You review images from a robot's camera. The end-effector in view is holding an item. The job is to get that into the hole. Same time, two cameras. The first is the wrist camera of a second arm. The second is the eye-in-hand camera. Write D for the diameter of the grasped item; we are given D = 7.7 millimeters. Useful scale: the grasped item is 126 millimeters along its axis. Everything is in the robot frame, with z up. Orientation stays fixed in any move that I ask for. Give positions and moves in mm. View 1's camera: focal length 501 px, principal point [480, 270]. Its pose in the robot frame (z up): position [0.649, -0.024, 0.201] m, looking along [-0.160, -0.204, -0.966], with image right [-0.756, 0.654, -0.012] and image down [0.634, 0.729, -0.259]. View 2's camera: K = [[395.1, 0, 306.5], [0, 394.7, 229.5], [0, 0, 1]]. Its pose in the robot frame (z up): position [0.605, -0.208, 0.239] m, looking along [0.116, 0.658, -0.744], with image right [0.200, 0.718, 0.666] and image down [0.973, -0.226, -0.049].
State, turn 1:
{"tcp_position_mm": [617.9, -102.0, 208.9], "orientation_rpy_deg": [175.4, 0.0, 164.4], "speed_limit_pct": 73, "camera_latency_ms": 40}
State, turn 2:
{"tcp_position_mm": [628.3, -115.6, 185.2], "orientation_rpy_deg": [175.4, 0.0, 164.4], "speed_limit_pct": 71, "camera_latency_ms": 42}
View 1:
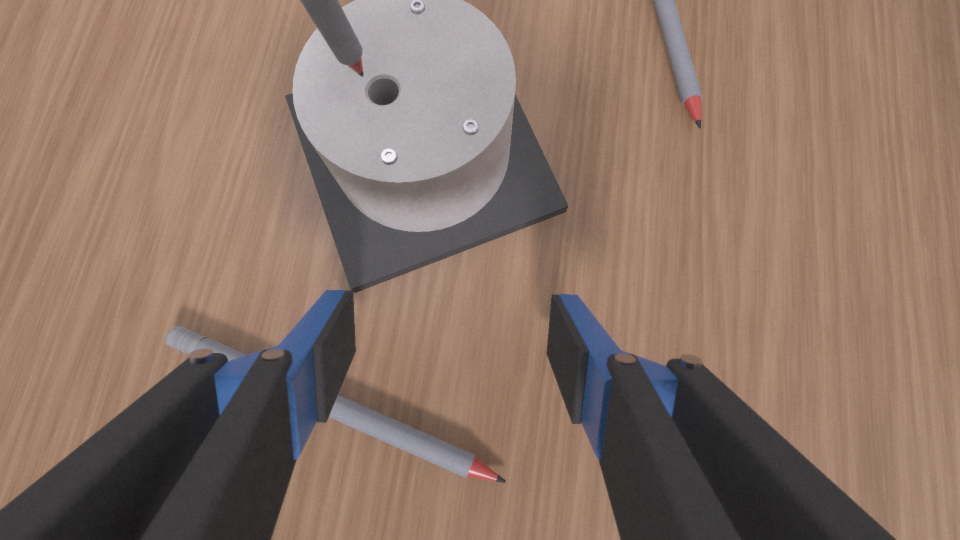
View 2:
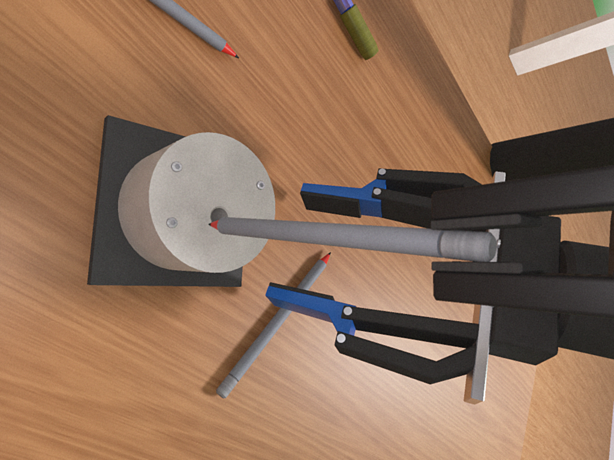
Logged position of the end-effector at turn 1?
[617.9, -102.0, 208.9]
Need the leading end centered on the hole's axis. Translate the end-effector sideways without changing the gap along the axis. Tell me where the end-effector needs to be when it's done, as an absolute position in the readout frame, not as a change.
[626.4, -108.4, 185.2]
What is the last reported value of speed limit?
71%
